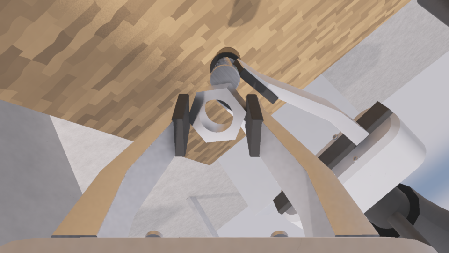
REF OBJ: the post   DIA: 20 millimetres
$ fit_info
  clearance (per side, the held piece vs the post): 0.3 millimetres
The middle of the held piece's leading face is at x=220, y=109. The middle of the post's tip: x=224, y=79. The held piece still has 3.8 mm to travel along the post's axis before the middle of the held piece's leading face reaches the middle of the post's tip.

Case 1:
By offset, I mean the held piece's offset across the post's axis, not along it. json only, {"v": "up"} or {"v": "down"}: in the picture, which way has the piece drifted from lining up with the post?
{"v": "down"}
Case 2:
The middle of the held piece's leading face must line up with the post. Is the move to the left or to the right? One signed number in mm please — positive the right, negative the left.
+2.6
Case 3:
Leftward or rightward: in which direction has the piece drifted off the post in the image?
Leftward
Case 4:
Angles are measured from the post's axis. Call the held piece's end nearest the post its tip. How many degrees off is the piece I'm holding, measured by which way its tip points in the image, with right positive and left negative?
7°
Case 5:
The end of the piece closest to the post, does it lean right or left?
It leans right.
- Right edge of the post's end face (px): x=238, y=79
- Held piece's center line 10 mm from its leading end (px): x=218, y=113
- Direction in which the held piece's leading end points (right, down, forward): [0.14, -0.31, 0.94]
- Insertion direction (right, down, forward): [0.02, -0.28, 0.96]
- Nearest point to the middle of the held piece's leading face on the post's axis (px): x=224, y=80
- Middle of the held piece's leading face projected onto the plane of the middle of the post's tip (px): x=220, y=107
